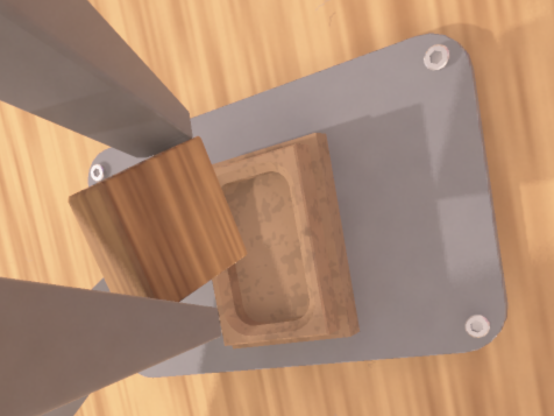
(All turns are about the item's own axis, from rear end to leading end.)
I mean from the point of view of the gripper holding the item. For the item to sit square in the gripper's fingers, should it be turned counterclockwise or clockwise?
counterclockwise

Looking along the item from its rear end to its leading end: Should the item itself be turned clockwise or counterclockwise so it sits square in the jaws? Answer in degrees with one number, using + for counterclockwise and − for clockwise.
5
